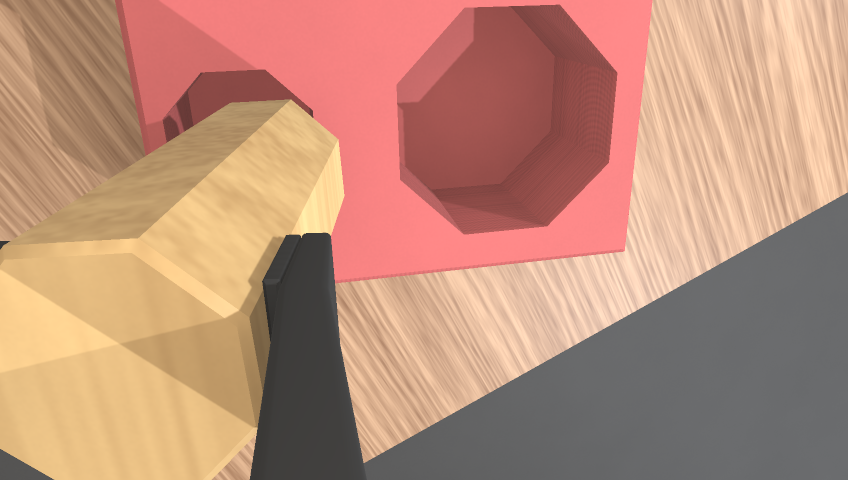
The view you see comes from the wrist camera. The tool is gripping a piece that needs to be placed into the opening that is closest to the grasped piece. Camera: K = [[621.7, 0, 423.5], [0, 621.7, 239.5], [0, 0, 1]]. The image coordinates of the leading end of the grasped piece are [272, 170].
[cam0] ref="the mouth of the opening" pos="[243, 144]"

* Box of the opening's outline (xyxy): [164, 69, 317, 213]
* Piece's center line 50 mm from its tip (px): [214, 245]
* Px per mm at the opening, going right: 4.0
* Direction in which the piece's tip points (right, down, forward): [-0.01, -0.38, 0.93]
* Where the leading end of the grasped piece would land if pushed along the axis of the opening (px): [272, 167]
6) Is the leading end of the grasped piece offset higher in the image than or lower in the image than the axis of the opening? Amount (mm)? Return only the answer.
Lower, 6 mm
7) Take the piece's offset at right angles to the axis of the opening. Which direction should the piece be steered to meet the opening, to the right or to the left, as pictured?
It should be steered to the left.
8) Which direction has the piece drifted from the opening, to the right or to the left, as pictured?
It has drifted to the right.
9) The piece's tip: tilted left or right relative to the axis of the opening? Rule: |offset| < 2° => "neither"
Right
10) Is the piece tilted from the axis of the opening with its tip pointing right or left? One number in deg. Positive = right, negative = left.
+11
